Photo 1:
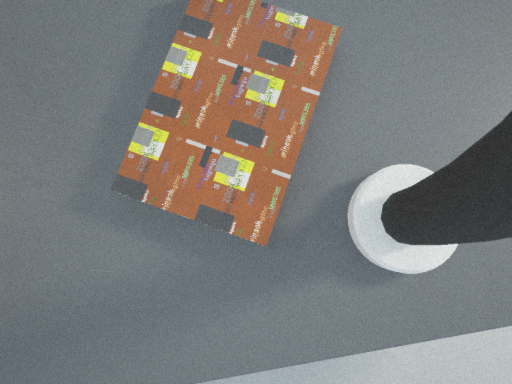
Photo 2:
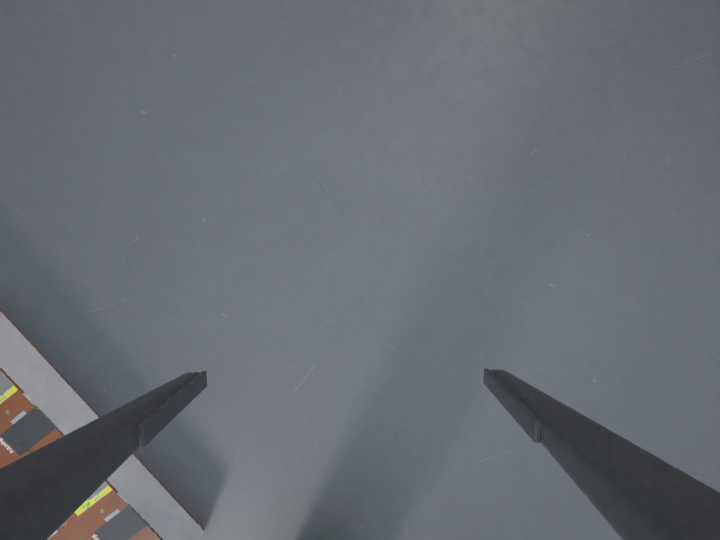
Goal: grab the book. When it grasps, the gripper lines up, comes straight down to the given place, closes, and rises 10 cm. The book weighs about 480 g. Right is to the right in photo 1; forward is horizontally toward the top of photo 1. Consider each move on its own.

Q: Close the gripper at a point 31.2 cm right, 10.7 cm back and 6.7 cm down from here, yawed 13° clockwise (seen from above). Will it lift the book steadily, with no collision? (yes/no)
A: no

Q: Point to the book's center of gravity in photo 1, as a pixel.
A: [231, 111]

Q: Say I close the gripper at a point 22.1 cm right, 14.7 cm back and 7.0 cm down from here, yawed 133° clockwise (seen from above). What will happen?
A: A finger hits the book on the way in.
